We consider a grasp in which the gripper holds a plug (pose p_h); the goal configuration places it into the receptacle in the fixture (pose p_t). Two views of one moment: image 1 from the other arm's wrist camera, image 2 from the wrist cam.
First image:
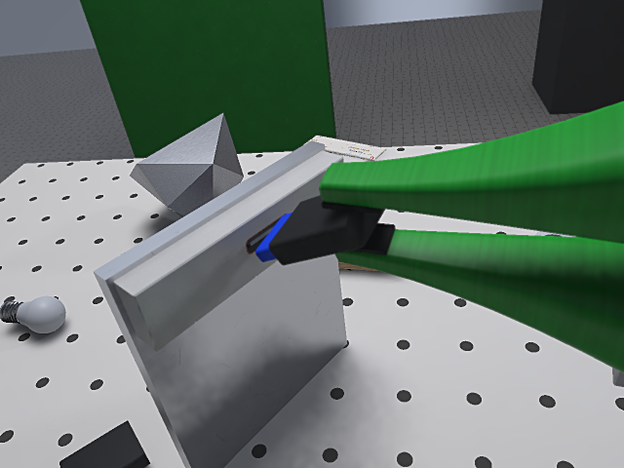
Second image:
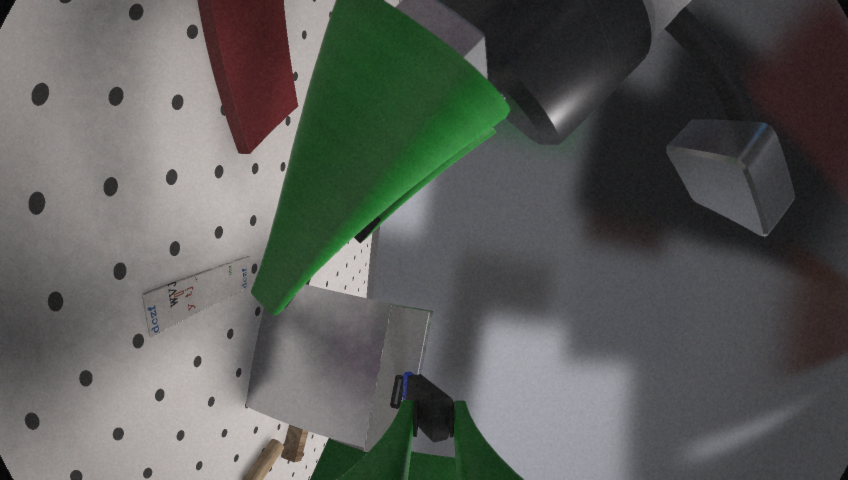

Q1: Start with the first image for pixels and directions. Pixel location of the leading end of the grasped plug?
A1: (273, 238)

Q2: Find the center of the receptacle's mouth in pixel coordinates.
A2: (268, 233)

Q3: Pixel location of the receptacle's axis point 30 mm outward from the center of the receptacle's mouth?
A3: (330, 261)

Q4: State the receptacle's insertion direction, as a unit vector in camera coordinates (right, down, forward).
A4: [-0.75, -0.31, 0.59]

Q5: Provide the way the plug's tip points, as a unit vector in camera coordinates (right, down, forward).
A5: [-0.70, 0.20, 0.69]

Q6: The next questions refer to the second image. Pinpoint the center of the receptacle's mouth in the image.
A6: (397, 392)

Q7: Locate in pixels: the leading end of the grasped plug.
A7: (406, 387)

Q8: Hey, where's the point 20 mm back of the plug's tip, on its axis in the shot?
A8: (421, 401)

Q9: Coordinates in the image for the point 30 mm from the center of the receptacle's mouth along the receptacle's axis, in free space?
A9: (392, 401)

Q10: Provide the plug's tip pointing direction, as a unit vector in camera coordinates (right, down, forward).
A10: [-0.44, 0.05, 0.90]

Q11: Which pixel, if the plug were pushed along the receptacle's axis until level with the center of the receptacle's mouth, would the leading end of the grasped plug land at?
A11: (407, 385)

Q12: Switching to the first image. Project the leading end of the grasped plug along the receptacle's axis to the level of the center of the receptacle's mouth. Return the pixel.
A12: (254, 229)

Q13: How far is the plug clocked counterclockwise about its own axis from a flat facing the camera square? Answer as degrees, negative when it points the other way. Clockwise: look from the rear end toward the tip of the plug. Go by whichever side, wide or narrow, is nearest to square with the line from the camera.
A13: +29

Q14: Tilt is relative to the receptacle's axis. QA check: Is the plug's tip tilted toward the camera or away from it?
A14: The tip is tilted 16° away from the camera.

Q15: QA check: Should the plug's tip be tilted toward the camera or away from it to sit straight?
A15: The tip should be tilted 16° toward the camera.

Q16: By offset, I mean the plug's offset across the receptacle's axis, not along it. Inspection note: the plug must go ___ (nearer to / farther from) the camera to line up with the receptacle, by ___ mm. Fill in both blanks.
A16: Farther from, 7.9 mm

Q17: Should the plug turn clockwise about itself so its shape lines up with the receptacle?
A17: yes

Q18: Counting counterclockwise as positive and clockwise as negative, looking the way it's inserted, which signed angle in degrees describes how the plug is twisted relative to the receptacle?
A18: 10°

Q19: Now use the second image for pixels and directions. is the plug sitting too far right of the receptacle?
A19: yes
